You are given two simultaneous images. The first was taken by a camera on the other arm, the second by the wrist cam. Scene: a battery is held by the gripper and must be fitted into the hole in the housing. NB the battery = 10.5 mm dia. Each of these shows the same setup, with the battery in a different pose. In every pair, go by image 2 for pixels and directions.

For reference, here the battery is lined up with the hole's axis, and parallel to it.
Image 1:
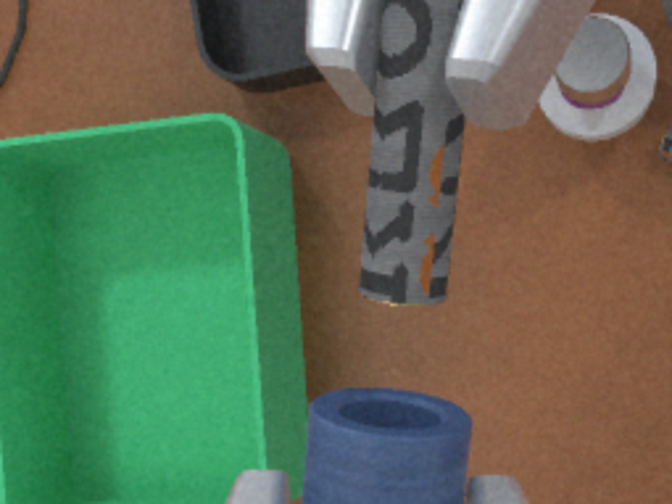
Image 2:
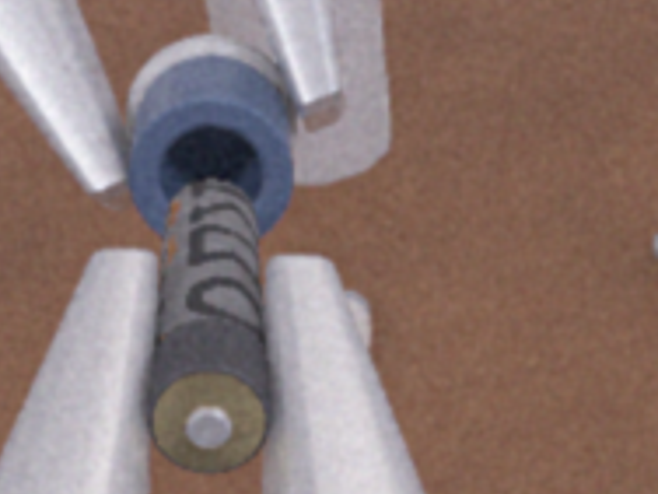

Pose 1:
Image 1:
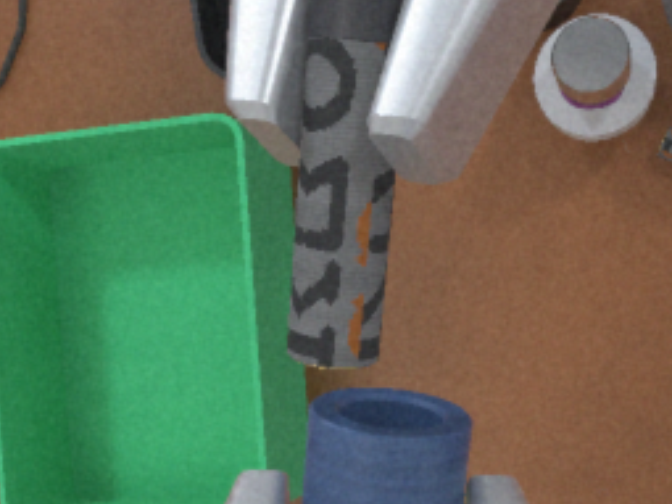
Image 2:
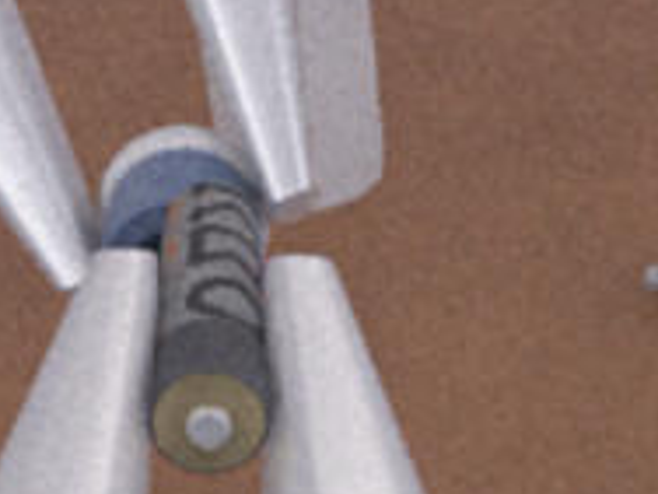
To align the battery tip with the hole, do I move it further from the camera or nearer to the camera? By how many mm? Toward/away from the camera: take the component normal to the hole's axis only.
11.0 mm further
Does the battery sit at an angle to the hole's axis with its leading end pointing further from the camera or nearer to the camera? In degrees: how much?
0 deg
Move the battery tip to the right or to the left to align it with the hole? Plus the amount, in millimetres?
3.3 mm left
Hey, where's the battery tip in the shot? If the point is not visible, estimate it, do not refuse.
(210, 223)
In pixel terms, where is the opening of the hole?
(180, 279)
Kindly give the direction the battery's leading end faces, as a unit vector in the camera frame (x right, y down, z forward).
[0.02, -0.33, 0.94]
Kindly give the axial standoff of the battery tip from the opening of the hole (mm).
8.4

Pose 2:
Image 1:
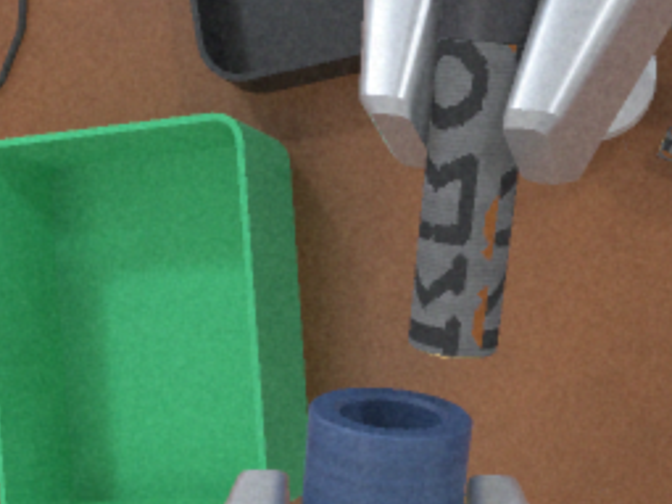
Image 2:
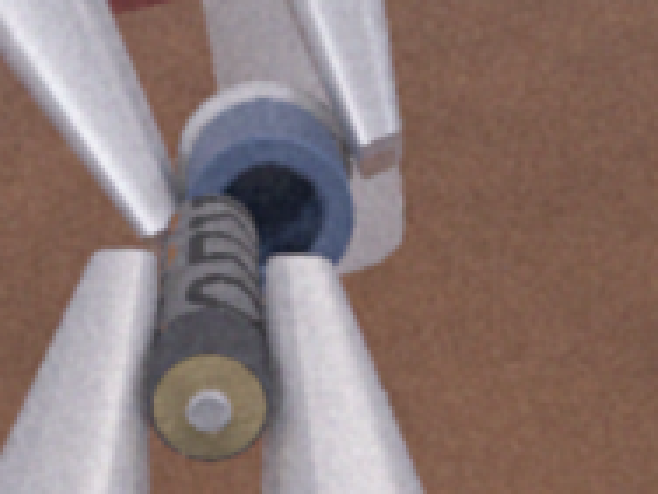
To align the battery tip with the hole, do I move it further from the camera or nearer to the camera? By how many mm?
1.2 mm further
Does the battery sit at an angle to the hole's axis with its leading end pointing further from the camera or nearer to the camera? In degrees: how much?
0 deg
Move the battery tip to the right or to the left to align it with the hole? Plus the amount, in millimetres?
7.1 mm right
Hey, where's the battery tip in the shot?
(210, 237)
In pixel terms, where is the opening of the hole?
(270, 218)
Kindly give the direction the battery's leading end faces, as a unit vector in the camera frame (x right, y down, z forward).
[0.02, -0.26, 0.97]
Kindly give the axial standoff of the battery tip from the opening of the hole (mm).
9.4

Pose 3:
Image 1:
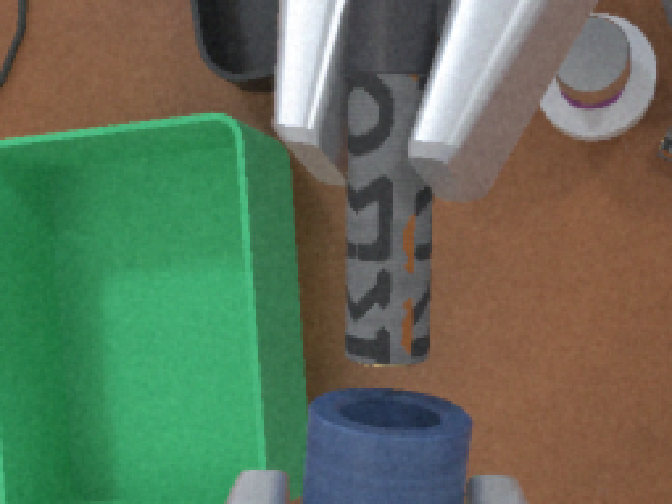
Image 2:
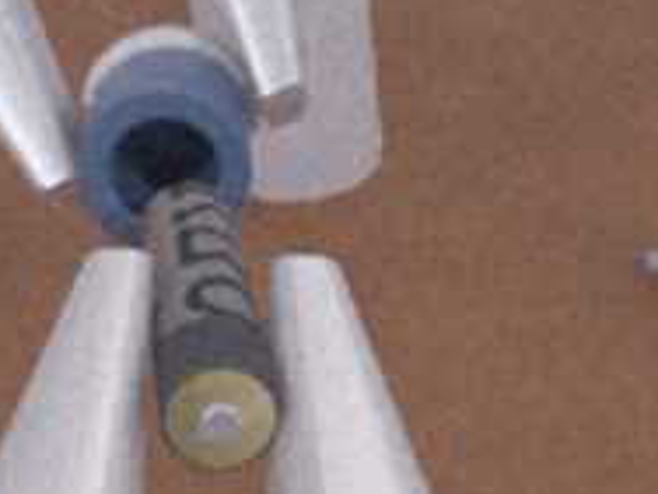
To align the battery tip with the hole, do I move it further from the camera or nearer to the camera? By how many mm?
4.1 mm nearer
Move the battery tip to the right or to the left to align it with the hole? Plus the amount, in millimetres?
3.1 mm left
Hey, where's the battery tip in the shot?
(188, 225)
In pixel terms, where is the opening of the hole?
(164, 173)
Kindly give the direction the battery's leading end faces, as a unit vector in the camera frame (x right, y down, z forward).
[-0.06, -0.32, 0.95]
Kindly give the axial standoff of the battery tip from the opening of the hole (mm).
5.2
